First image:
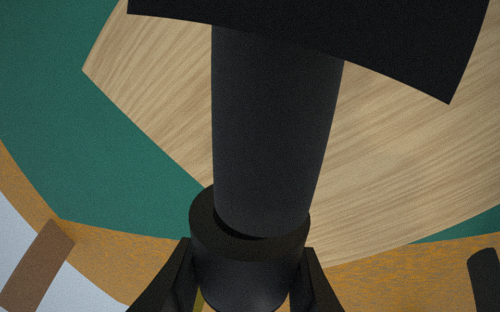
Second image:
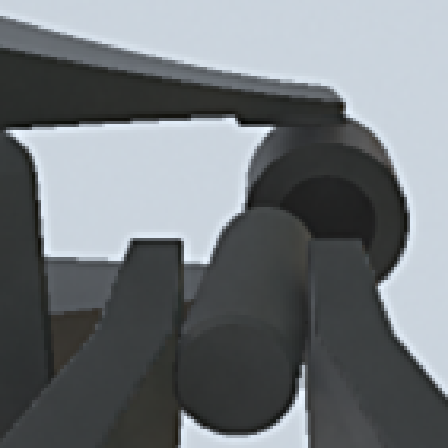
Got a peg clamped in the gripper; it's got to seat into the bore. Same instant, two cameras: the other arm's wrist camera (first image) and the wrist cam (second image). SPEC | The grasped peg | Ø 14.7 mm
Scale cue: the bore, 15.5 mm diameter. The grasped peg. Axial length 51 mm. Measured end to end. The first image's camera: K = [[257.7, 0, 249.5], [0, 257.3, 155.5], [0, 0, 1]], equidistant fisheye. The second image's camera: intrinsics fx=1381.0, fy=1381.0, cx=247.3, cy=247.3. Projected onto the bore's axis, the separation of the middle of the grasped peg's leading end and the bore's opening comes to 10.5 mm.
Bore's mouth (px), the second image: (325, 224)
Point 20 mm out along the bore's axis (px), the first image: (256, 123)
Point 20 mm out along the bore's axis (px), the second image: (330, 261)
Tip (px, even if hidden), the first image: (261, 204)
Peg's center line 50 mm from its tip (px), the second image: (234, 376)
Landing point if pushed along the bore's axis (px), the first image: (256, 246)
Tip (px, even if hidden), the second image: (265, 253)
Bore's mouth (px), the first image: (250, 212)
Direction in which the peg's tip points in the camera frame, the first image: [-0.06, 0.83, 0.56]
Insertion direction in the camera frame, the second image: [0.02, -0.27, 0.96]
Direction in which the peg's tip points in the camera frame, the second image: [0.08, -0.27, 0.96]

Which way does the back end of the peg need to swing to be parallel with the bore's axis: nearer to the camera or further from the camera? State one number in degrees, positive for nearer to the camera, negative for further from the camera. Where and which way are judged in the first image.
-3

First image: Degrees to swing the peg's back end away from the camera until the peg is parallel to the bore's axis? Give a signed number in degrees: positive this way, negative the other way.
3
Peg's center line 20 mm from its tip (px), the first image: (275, 76)

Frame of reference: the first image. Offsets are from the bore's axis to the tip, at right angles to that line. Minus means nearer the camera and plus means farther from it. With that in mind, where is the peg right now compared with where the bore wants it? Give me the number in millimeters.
-9.1 mm

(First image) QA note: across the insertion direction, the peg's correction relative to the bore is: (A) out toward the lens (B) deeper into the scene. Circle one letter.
B
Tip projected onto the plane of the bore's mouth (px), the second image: (265, 235)

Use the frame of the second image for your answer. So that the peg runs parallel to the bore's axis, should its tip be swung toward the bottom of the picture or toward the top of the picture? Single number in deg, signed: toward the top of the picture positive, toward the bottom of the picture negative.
0
